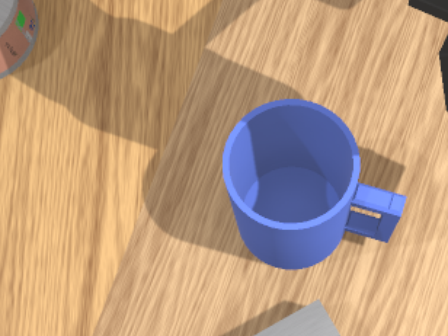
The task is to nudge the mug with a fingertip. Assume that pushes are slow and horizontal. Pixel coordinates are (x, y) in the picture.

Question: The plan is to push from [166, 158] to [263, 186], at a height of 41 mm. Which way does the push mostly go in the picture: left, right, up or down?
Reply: right

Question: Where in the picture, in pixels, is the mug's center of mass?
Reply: [301, 199]

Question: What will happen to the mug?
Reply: It slides along with almost no turn.
